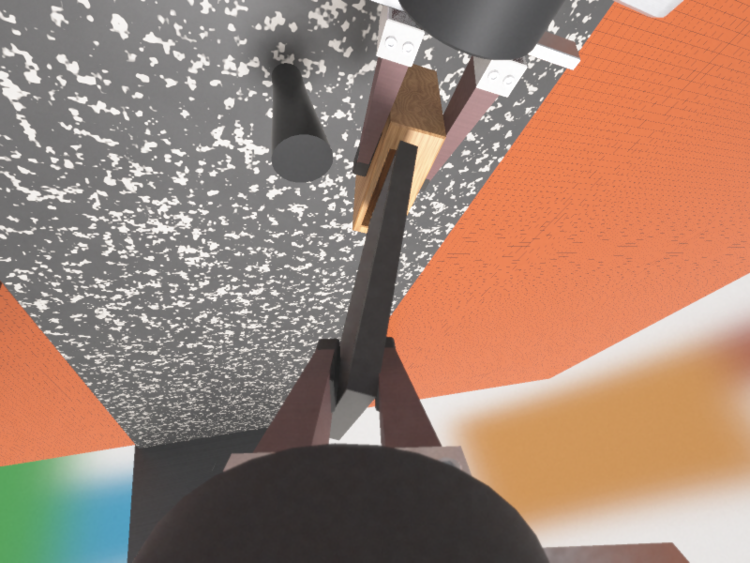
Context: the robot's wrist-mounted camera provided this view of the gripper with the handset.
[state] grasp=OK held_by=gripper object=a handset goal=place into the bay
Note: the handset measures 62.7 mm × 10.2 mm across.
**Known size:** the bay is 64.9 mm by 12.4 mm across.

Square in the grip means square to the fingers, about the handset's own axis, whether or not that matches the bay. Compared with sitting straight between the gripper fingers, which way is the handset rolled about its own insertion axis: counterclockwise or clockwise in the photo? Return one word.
clockwise

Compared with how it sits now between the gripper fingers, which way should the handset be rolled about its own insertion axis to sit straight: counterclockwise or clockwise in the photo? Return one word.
counterclockwise

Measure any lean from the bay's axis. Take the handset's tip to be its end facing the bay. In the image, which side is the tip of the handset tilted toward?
Right

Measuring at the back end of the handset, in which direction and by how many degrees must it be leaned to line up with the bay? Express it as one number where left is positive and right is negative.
-8°

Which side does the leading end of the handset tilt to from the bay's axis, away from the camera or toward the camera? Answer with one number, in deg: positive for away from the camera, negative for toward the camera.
+1

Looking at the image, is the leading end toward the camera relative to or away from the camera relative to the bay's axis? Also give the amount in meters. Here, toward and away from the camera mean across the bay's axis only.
toward, 0.0145 m

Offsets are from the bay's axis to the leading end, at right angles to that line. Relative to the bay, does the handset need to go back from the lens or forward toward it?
Back from the lens, 14.5 mm.
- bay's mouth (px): (383, 193)
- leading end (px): (391, 186)
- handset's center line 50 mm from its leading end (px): (378, 249)
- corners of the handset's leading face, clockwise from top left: (400, 139), (418, 146), (384, 224), (370, 219)
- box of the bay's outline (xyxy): [361, 149, 410, 229]
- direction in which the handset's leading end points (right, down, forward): [0.16, -0.79, 0.59]
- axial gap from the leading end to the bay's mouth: 0.0101 m
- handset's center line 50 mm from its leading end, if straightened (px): (392, 251)
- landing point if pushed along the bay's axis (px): (391, 175)
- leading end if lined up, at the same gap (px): (383, 204)
